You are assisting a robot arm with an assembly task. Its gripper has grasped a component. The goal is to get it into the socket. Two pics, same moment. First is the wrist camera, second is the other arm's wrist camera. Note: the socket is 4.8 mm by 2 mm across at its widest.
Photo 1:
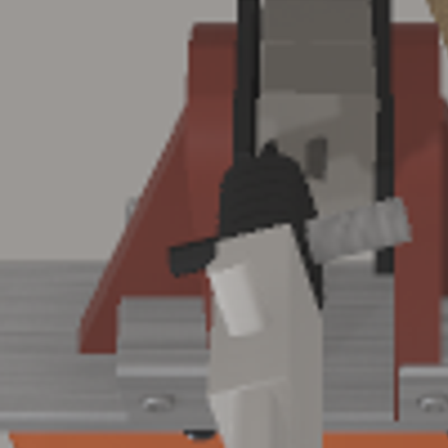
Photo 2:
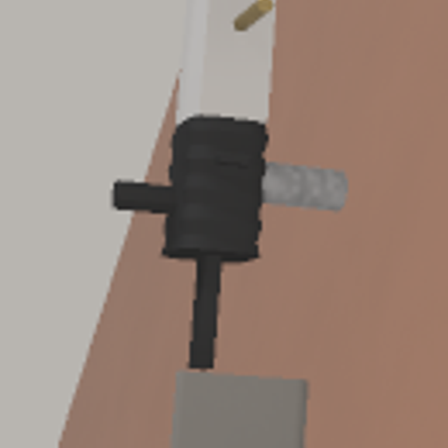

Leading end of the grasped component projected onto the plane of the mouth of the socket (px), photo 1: (273, 155)
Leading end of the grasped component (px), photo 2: (200, 368)
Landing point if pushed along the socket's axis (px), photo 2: (199, 374)
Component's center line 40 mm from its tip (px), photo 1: (267, 399)
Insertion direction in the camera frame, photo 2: [-0.07, 0.96, -0.25]
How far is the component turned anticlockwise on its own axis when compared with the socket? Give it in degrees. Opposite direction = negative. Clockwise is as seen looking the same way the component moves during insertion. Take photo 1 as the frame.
17.7
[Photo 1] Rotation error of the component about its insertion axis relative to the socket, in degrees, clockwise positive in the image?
-17.7
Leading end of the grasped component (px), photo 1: (273, 158)
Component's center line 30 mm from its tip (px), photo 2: (226, 47)
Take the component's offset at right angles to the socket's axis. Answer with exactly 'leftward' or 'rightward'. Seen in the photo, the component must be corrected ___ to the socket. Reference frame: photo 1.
rightward
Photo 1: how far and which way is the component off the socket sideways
4.2 mm left
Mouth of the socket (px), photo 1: (316, 159)
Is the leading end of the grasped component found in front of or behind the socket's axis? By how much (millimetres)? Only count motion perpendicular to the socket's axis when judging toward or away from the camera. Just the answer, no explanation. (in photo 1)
In front, 0.4 mm
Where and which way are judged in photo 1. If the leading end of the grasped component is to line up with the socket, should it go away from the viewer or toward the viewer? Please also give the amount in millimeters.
Away, 0.4 mm
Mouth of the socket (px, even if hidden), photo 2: (245, 378)
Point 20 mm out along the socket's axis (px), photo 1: (317, 267)
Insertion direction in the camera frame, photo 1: [-0.01, -0.35, 0.94]
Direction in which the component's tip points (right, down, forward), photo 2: [-0.07, 0.96, -0.25]
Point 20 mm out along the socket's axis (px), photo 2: (261, 159)
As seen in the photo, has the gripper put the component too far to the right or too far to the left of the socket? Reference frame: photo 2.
It has put it too far to the left.
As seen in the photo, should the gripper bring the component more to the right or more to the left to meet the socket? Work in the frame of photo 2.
It should bring it more to the right.
